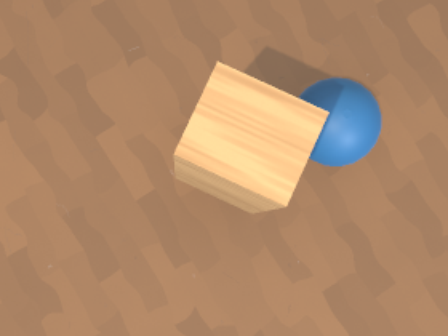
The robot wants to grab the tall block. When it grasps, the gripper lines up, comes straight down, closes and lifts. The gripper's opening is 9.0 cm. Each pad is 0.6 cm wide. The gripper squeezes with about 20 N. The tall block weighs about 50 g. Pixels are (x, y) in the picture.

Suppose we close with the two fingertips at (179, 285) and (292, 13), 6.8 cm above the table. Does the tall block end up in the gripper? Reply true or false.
true
